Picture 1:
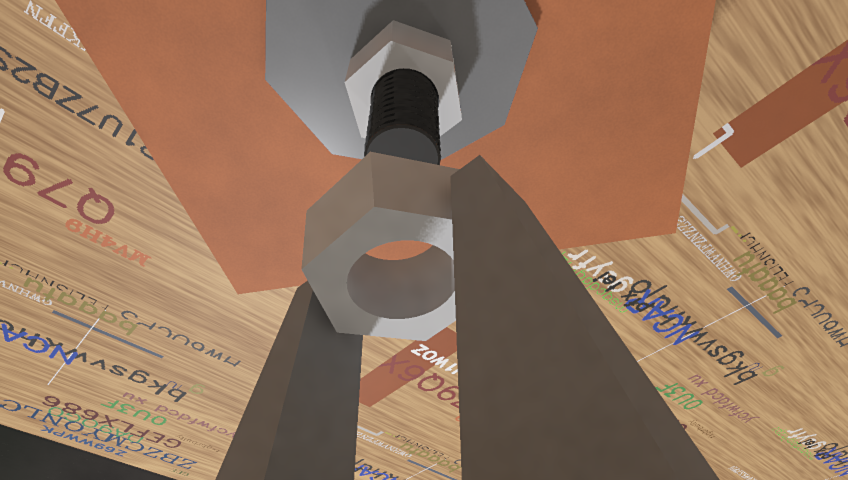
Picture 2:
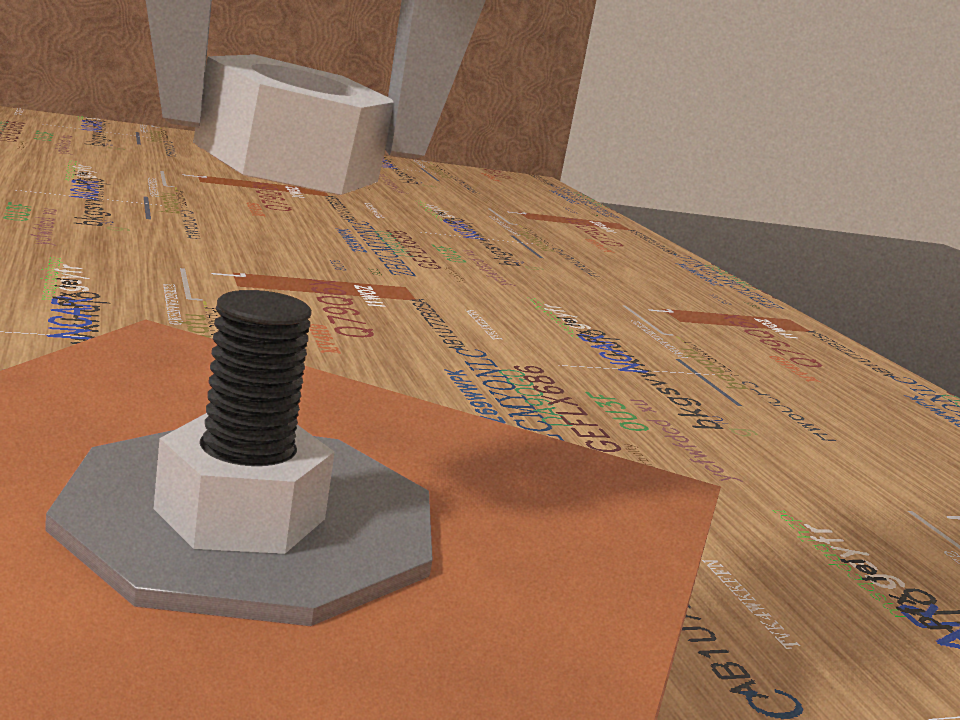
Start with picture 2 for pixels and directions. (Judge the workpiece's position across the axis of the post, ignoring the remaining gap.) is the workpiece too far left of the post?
no

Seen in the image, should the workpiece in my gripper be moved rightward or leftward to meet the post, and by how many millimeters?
Leftward, 1 mm

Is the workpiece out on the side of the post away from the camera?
Yes

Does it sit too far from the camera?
Yes.

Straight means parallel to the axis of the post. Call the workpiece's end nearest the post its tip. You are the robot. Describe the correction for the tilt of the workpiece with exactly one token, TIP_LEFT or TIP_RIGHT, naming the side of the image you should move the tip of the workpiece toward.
TIP_RIGHT

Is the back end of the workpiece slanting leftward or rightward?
It slants rightward.

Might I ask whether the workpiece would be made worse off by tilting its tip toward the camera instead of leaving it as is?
No

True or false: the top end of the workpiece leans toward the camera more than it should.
True

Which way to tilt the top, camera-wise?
Away from the camera.
